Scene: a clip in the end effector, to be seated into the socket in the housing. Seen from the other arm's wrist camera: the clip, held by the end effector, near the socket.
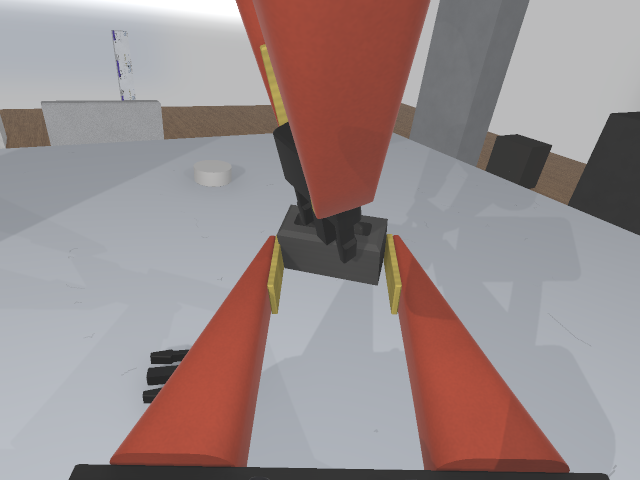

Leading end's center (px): [328, 237]
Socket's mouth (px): [332, 223]
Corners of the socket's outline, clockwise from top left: [298, 212], [372, 223], [369, 236], [293, 224]
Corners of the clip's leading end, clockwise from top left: [301, 221], [313, 213], [357, 255], [344, 264]
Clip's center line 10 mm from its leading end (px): [325, 220]
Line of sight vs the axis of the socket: 43°
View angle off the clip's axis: 37°
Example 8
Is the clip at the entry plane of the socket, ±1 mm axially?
Yes
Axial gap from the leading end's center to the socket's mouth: 0.8 mm
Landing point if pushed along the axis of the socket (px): [328, 238]
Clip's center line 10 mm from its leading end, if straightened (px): [326, 219]
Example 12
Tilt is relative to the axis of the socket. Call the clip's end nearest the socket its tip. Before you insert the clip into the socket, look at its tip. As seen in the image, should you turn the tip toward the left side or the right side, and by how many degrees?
The left side, 3 degrees
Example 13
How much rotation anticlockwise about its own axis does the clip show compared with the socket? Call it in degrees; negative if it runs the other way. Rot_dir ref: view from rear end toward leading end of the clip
-38
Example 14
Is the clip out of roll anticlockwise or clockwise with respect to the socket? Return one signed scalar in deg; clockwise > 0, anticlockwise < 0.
38
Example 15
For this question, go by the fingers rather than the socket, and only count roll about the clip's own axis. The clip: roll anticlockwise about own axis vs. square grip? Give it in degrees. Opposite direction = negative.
19
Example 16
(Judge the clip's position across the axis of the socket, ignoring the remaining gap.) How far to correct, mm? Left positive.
-2.0 mm
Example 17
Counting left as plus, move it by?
-2.0 mm
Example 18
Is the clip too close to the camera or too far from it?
Too close
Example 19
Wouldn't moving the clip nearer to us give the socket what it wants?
No
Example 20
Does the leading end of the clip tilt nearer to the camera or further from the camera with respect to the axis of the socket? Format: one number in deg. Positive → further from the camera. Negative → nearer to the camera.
4
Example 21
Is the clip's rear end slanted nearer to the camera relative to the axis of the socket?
Yes
